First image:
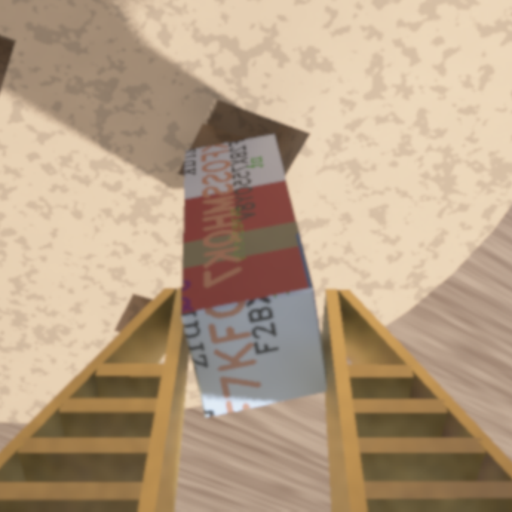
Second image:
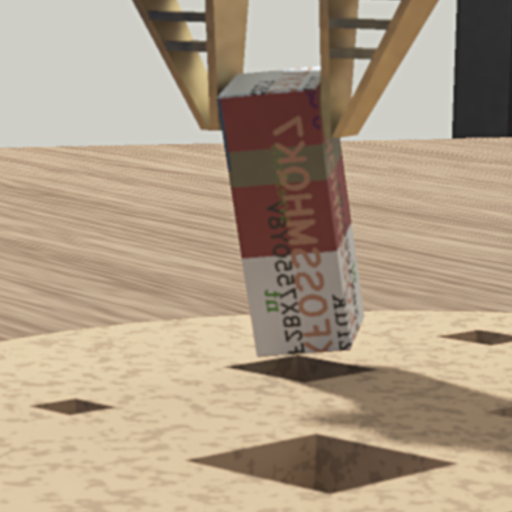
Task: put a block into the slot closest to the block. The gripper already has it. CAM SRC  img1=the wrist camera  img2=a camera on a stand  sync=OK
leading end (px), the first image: (237, 181)
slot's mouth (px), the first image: (243, 154)
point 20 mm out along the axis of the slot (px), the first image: (239, 229)
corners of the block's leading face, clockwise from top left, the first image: (185, 149), (274, 133), (286, 210), (201, 227)
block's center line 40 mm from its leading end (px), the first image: (254, 326)
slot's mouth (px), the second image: (301, 368)
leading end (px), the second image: (311, 338)
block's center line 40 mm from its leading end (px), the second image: (279, 112)
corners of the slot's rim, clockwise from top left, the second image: (221, 367), (298, 354), (380, 369), (304, 382)
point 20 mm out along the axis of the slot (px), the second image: (304, 252)
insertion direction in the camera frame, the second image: [-0.04, 0.99, 0.15]
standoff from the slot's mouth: 5.0 mm
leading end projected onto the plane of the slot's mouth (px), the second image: (311, 366)
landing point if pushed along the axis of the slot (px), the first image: (238, 163)
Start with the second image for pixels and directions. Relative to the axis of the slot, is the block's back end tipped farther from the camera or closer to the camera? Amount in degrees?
closer, 10°
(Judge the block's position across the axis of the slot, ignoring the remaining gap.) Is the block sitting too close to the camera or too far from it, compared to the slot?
Too far
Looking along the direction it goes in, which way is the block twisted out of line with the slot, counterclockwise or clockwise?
It's twisted 32° counterclockwise out of line.
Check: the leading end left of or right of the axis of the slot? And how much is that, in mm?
right, 1.6 mm
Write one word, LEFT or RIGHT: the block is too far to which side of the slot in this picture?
RIGHT
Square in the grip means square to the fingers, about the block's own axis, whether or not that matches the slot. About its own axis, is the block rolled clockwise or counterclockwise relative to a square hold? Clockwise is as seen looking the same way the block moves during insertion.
counterclockwise
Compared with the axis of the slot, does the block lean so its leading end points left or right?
right
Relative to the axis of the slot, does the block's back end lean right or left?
left
